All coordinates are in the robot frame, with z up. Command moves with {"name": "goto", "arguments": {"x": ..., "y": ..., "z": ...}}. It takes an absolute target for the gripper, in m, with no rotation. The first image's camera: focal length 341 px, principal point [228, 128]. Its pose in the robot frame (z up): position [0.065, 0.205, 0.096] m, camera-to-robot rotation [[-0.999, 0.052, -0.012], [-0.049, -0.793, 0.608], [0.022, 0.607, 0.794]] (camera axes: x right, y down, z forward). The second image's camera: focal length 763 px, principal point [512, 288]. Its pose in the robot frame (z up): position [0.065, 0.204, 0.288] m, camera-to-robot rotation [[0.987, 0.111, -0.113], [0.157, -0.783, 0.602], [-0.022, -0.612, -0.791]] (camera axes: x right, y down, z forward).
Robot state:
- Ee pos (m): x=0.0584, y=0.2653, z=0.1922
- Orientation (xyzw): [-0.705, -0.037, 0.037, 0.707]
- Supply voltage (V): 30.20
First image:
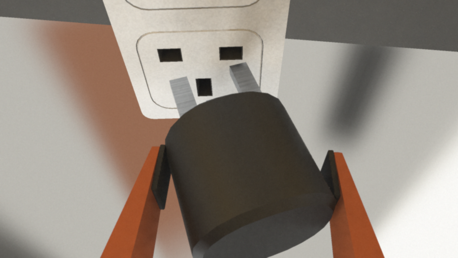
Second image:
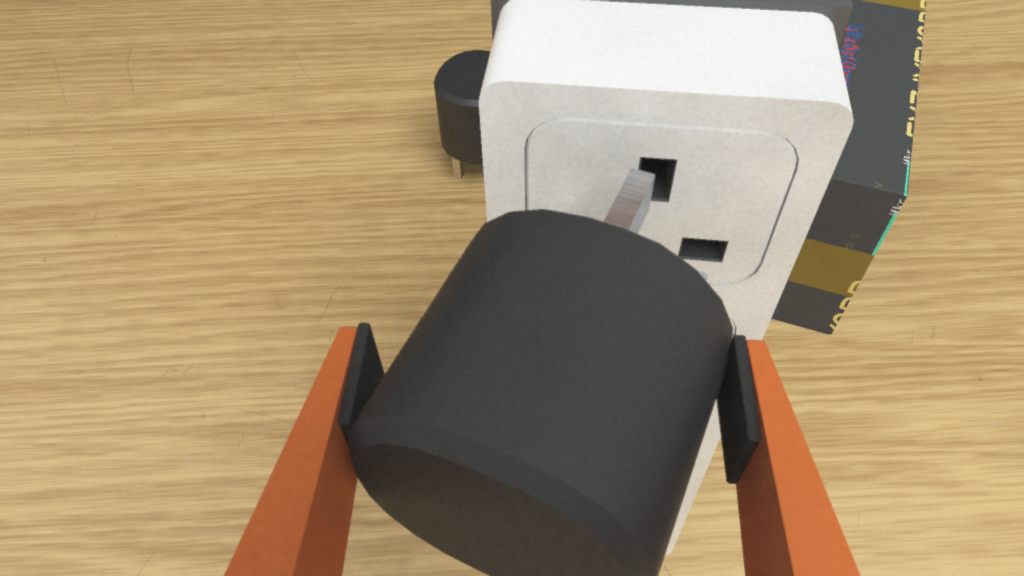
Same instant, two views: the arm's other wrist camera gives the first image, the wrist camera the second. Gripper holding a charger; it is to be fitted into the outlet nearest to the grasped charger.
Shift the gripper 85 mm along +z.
{"name": "goto", "arguments": {"x": 0.0584, "y": 0.2653, "z": 0.2772}}
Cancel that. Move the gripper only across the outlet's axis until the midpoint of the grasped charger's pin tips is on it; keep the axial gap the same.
{"name": "goto", "arguments": {"x": 0.0610, "y": 0.2654, "z": 0.1882}}
